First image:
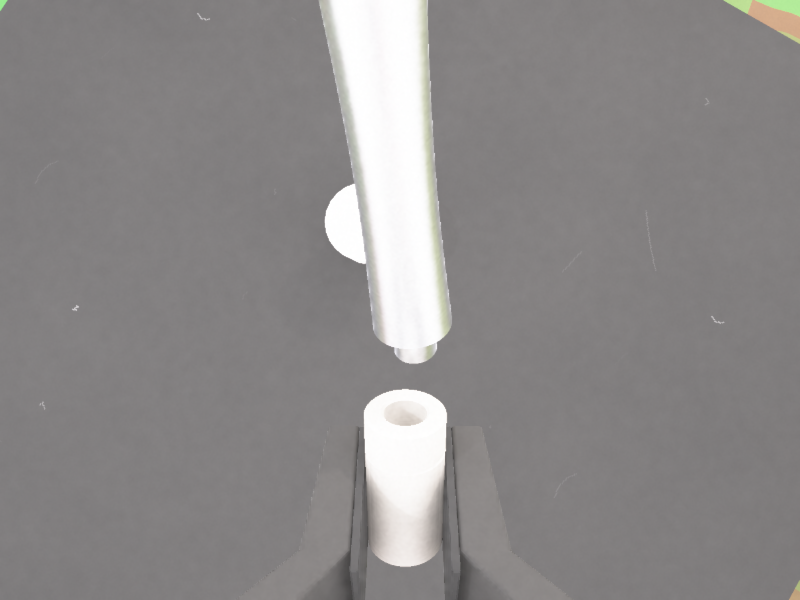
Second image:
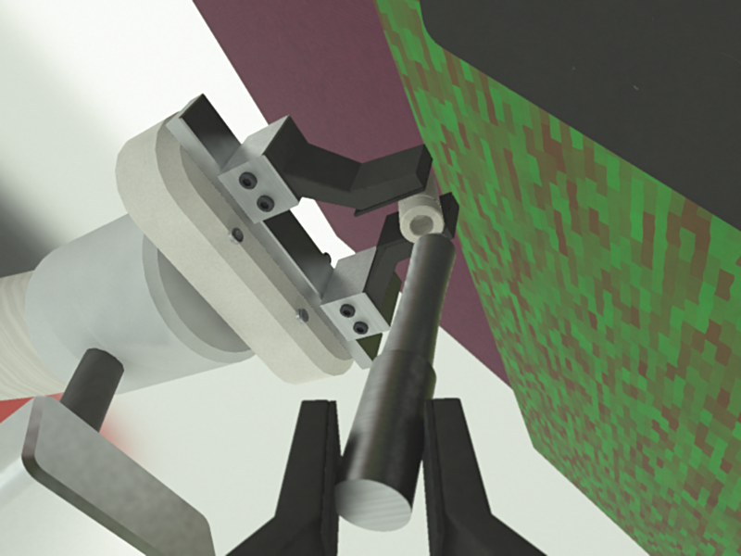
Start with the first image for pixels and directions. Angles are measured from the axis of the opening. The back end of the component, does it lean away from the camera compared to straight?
No
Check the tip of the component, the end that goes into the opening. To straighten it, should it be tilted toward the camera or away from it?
Toward the camera
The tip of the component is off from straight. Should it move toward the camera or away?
toward
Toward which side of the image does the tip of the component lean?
Right
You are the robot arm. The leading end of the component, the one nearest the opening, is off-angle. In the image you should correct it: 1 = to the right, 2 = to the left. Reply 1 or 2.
2
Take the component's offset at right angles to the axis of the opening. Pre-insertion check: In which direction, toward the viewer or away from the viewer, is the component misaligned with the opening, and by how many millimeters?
Away from the viewer, 2.8 mm
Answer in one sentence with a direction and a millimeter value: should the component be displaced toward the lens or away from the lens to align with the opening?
It should be displaced 2.8 mm toward the lens.
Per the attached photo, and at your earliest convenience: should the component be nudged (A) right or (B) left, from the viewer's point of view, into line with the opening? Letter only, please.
B
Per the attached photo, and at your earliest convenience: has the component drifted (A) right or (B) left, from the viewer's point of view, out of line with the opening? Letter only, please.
A
